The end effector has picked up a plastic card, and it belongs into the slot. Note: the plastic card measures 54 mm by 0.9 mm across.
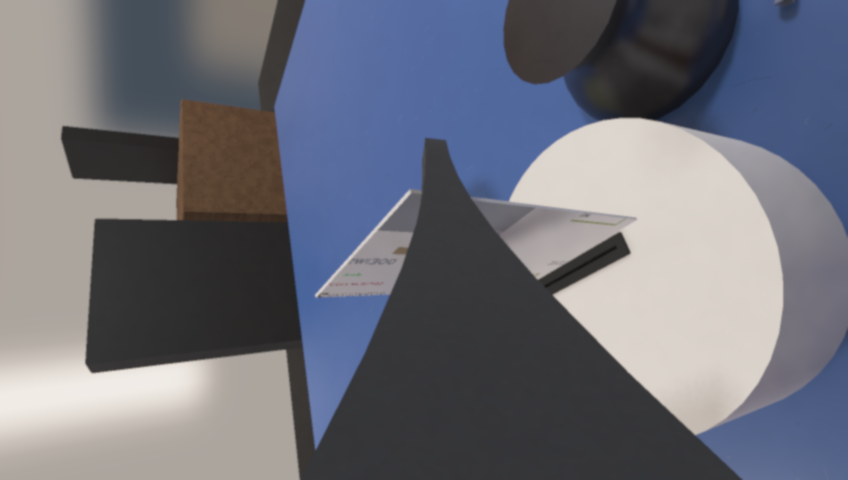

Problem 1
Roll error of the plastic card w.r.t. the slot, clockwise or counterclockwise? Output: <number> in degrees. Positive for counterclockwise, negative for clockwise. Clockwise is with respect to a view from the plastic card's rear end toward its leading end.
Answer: 2

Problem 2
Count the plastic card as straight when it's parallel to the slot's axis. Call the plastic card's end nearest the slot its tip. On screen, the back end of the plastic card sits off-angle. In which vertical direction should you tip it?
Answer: Down

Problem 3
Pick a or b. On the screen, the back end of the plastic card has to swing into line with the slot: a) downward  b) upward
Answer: a

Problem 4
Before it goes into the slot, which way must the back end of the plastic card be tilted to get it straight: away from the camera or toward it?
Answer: The back end must be tilted 5° away from the camera.

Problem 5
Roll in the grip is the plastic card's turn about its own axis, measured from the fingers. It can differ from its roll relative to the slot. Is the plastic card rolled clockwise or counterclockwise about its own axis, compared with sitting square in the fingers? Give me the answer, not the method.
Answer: clockwise

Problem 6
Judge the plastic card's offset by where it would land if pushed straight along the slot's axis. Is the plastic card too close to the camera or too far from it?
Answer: Too close

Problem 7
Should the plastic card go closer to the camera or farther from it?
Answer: Farther

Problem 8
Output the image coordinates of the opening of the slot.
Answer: (571, 271)

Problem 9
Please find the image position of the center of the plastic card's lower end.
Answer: (571, 257)

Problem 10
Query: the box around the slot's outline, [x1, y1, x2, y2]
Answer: [536, 246, 615, 292]

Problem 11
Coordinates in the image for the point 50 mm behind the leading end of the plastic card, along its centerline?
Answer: (466, 255)

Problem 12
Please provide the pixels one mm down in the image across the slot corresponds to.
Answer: 2.0

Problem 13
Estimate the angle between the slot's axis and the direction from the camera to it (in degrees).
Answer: 41°

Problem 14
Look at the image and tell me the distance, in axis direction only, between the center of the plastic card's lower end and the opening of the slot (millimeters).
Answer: 47 mm

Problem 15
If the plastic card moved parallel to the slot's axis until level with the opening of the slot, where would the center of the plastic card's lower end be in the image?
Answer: (650, 255)

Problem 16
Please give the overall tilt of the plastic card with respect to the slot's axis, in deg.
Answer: 5°

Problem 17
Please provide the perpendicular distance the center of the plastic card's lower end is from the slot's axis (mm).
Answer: 42 mm
